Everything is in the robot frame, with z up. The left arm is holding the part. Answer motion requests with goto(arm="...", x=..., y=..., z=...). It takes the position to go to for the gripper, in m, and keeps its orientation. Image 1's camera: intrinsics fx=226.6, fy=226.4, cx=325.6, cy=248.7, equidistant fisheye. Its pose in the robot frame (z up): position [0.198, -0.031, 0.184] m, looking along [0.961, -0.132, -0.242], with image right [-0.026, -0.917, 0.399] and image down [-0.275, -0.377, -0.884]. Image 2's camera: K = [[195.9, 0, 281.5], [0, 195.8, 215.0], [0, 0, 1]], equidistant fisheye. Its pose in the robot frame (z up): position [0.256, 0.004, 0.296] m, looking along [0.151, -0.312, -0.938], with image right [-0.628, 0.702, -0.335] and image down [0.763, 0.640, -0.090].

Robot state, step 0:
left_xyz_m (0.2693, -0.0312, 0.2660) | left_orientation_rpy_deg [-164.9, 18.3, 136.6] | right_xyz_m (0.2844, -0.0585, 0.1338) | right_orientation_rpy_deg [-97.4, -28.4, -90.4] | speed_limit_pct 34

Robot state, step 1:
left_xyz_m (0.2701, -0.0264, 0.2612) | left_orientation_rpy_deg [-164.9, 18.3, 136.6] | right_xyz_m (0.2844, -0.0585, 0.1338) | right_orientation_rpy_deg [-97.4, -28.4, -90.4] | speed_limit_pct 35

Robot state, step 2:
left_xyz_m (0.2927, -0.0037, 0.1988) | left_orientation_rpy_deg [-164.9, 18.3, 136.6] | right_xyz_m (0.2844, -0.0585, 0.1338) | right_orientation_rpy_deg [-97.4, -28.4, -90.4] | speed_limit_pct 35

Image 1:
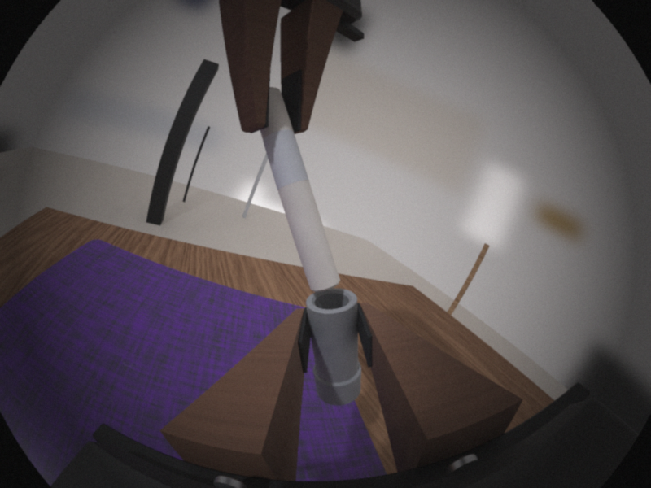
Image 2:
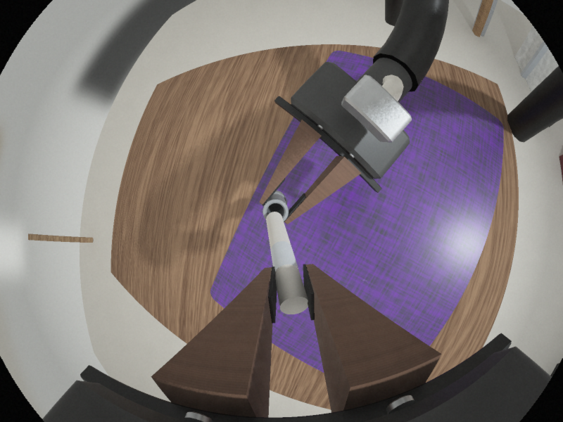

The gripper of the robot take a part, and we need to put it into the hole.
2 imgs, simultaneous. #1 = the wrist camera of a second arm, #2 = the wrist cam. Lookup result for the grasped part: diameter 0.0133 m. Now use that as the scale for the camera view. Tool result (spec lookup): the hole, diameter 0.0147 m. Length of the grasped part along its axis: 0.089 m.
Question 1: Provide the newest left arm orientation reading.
[-164.9, 18.3, 136.6]

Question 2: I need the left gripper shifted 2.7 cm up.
goto(arm="left", x=0.2927, y=-0.0037, z=0.2258)
